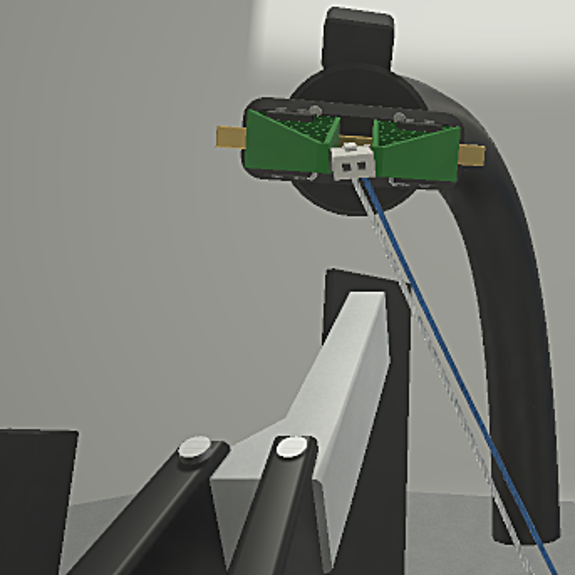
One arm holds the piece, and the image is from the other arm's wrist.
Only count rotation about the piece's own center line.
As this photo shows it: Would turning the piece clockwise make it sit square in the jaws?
yes

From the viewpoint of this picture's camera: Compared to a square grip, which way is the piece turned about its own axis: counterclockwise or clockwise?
counterclockwise

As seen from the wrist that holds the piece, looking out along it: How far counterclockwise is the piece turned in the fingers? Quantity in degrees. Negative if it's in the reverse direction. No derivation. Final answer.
-9

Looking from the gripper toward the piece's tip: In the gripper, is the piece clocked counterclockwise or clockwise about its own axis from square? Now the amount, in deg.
clockwise, 9°
